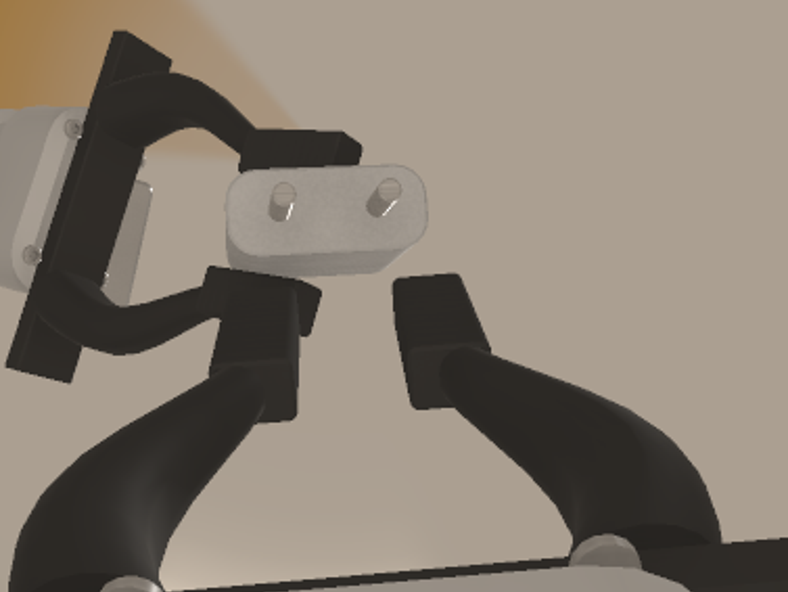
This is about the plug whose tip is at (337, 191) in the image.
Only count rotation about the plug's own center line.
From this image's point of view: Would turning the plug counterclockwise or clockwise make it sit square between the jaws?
Clockwise
